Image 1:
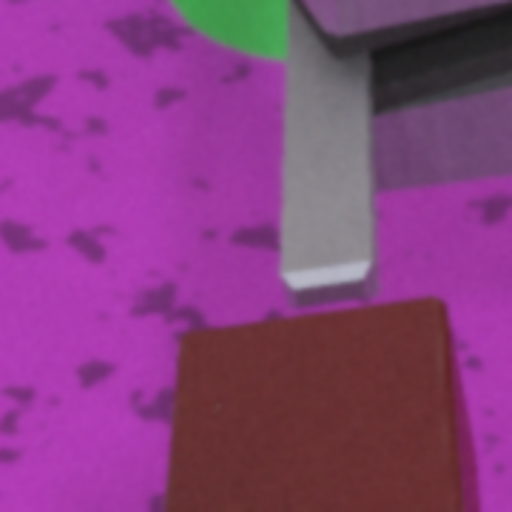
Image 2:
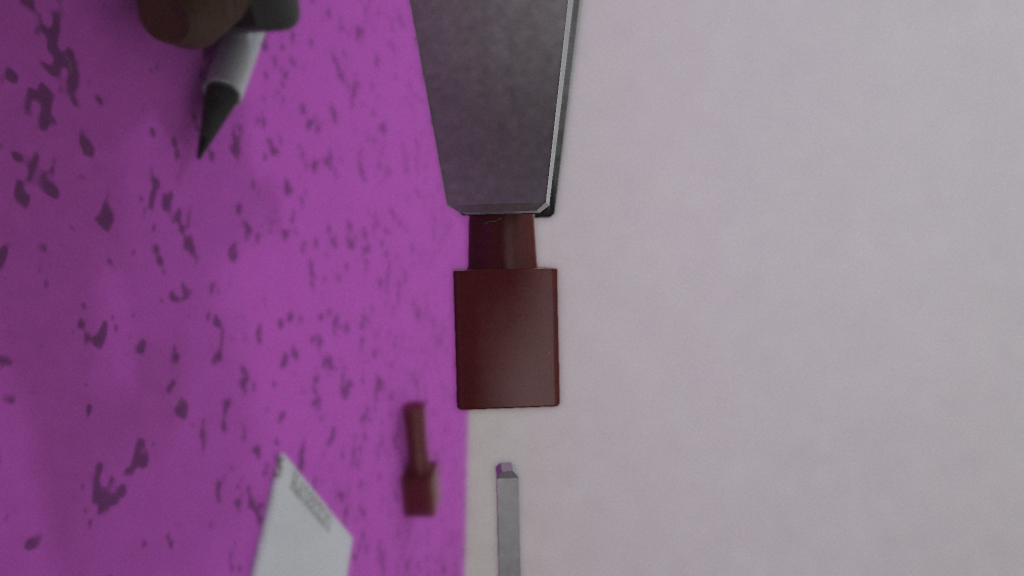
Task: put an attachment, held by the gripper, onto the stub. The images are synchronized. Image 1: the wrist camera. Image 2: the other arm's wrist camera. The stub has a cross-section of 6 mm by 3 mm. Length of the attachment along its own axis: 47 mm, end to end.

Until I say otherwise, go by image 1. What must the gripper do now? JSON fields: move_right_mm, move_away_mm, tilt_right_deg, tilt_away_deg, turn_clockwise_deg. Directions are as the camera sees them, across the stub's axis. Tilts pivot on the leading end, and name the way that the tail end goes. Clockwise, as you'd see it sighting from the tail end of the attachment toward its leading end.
{"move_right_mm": 0.1, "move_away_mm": 0.1, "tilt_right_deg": 0, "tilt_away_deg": 0, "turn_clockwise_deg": 0}

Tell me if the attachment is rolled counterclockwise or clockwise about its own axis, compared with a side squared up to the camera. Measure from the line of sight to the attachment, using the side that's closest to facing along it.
counterclockwise

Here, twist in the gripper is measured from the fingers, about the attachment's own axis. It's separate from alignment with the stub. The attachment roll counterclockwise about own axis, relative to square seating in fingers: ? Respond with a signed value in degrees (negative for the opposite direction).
+10
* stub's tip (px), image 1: [330, 293]
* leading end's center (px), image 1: [329, 396]
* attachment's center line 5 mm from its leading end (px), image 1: [329, 456]
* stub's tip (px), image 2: [506, 466]
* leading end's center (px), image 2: [505, 396]
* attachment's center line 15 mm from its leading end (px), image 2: [503, 286]
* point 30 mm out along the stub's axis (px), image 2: [501, 244]
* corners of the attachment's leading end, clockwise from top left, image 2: [457, 387], [547, 384], [561, 407], [456, 411]
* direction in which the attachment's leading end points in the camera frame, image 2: [0.02, 1.00, 0.05]
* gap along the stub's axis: 9 mm
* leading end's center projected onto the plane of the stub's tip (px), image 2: [507, 466]
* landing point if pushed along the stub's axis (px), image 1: [328, 292]
